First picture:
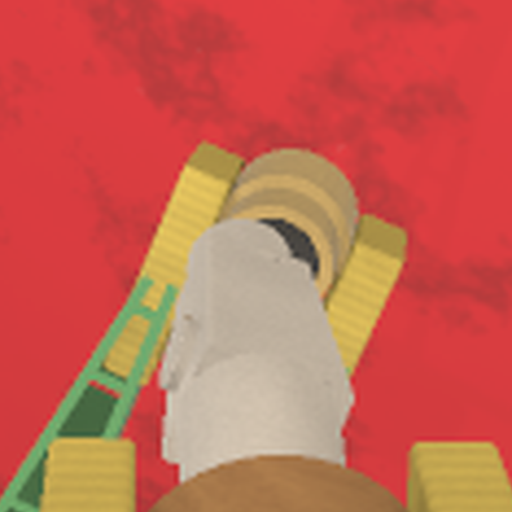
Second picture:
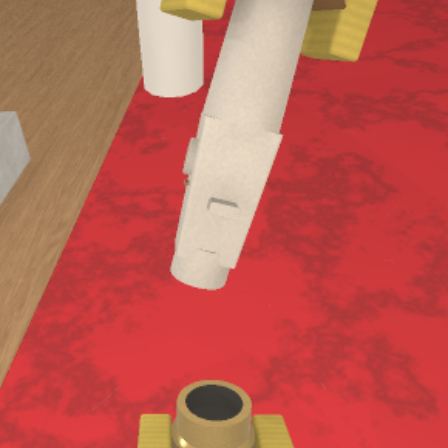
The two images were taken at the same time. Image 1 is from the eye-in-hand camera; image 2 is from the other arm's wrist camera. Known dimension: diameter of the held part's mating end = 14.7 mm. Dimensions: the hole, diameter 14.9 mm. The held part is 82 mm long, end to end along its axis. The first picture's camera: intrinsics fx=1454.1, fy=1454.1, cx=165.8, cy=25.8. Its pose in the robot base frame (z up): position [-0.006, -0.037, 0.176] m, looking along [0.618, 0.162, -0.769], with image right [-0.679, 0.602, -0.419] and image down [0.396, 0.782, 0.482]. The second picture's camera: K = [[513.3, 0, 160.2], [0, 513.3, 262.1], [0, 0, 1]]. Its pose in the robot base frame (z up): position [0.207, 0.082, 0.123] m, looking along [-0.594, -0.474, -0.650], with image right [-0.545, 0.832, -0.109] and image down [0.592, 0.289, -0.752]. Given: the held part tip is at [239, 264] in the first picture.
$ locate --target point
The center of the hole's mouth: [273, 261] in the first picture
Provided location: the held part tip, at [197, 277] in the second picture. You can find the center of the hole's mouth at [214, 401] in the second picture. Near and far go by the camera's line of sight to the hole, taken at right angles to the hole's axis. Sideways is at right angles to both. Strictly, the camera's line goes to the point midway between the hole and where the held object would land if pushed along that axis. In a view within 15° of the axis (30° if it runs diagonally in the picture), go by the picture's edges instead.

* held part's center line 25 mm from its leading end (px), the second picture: [223, 184]
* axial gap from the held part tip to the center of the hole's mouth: 30.0 mm
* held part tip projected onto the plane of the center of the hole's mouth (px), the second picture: [194, 374]
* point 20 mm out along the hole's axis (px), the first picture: [250, 316]
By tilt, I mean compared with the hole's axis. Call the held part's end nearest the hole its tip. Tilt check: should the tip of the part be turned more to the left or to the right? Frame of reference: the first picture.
right
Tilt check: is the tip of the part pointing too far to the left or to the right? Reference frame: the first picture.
left
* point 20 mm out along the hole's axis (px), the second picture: [216, 334]
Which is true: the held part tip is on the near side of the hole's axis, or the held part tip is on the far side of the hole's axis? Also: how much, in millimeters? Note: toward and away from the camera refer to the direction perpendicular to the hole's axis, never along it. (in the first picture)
12.0 mm to the near side
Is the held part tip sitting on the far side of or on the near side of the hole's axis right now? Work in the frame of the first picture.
near side
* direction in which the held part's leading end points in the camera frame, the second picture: [-0.23, 0.92, 0.33]
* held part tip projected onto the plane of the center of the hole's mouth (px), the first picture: [274, 186]
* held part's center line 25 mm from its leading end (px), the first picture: [249, 357]
